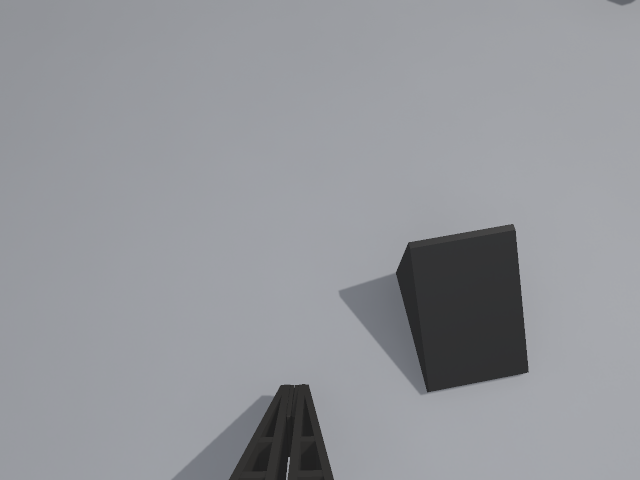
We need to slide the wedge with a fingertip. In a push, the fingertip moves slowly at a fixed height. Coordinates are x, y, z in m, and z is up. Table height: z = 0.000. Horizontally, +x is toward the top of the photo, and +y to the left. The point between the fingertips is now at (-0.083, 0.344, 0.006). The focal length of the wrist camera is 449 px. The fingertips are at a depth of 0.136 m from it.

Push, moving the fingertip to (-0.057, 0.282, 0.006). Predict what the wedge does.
It slides, and turns counterclockwise by about 45° (seen from above).
